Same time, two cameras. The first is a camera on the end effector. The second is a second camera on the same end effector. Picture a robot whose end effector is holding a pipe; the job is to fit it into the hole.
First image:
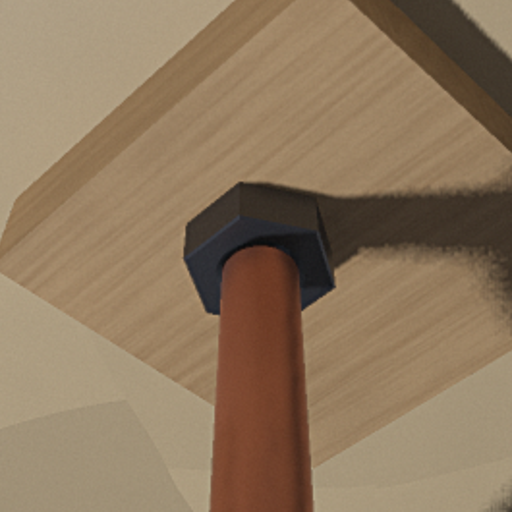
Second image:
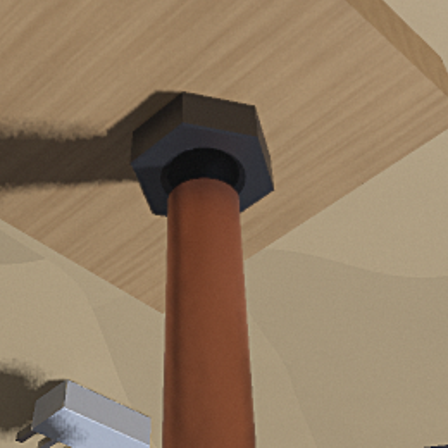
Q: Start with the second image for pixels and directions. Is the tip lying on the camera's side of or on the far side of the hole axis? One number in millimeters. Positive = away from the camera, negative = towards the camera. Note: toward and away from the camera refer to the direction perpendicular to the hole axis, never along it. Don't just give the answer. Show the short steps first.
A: The second image: tip at [203, 202], hole at [203, 178]
The first image: tip at [260, 276], hole at [260, 275]
Let g be the gap along the axis, d the offset away from the second image's camera, and s the offset to the right in the second image
s ≈ 0.0 mm
In the second image it looks 4.2 mm out along the axis: 0.71 g + 0.7 d = 4.2
In the first image it looks 0.2 mm out along the axis: 0.71 g - 0.7 d = 0.2
Solving: g = 3.1 mm, d = 2.9 mm
Answer: 2.9
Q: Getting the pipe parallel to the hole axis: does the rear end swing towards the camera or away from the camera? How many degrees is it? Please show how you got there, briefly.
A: If it were straight, the pipe would be seen about 47° from end-on
It's seen about 51° from end-on
Its rear end leans 51 - 47 = 4° away from the camera, so its tip points towards the camera
Answer: 4° towards
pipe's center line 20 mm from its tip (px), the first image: [261, 369]
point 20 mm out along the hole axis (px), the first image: [261, 370]
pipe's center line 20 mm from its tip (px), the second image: [205, 299]
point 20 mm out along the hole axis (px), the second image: [204, 267]
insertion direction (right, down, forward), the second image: [-0.01, -0.56, 0.83]
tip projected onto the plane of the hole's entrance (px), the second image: [203, 189]
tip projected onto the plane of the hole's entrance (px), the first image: [260, 263]
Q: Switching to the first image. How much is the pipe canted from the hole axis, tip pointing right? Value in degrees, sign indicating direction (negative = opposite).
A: 0
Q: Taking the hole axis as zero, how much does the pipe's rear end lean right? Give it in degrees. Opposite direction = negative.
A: 0
